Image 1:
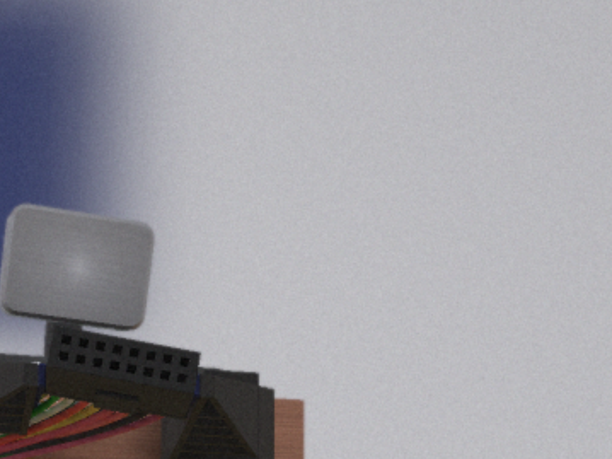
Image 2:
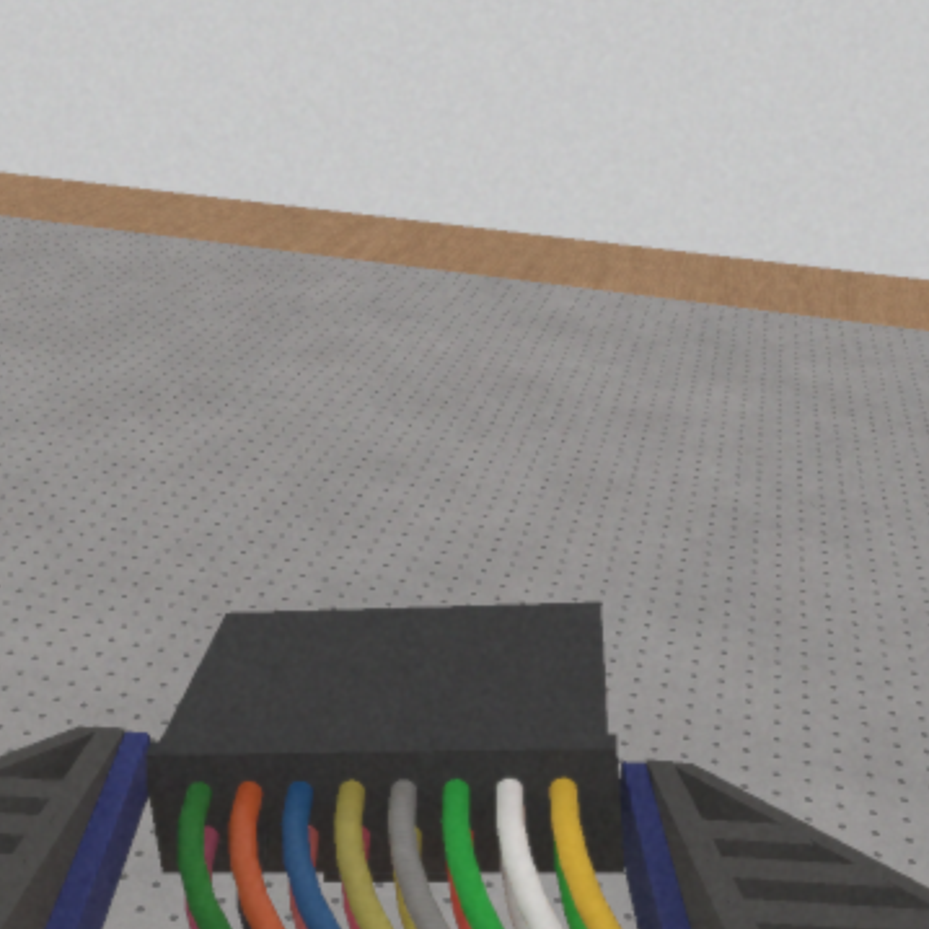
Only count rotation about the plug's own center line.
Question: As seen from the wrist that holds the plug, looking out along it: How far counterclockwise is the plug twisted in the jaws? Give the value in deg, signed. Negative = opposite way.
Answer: 9
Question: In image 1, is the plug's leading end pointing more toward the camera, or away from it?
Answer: toward
